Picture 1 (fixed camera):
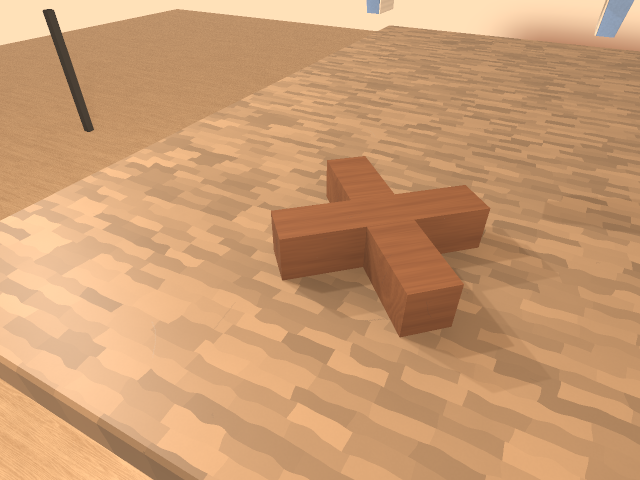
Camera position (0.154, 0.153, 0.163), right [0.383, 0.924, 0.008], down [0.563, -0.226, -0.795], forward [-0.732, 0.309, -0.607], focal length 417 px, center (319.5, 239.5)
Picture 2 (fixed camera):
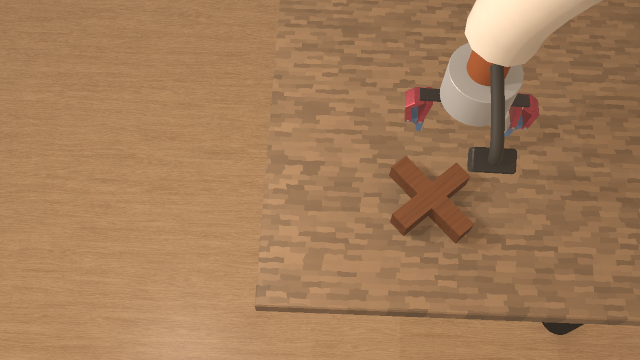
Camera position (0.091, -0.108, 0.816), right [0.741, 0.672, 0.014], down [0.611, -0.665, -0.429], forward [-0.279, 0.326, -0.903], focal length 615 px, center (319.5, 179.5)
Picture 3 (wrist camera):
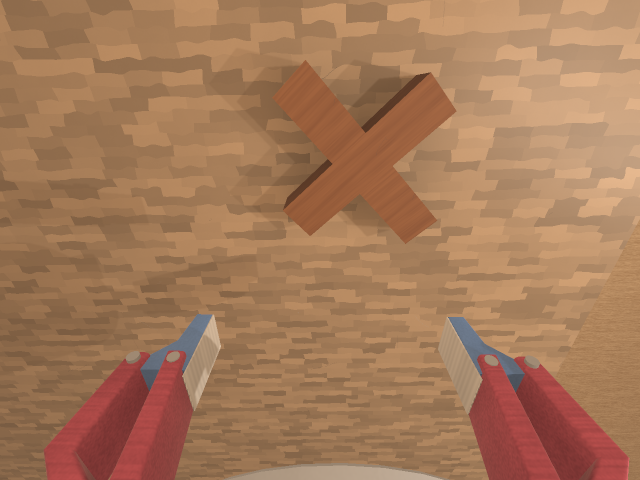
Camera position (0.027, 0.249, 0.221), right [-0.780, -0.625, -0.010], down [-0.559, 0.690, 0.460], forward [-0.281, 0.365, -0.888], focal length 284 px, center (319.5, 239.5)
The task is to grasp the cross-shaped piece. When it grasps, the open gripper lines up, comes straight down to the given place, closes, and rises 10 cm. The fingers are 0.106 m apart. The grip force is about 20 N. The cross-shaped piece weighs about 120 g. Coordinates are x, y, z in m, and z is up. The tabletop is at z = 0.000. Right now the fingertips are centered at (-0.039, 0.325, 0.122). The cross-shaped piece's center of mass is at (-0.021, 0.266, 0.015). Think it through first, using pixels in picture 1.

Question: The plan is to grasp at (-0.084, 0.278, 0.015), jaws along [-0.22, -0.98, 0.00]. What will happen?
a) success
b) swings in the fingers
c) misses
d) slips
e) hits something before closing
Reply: Open fingertips: (278, 184) and (420, 172)
Their height above the table: 0.015 m
Way in: clear.
The fingers overlap it by 0.014 m from their tips.
Width at the pads: 0.028 m
Once gripped, the pads press on it head-on.
Weight: about 120 g
Center of mass: (379, 229), 0.064 m horizontally from the middle of where it's gripped
The pads can hold that.
Answer: a
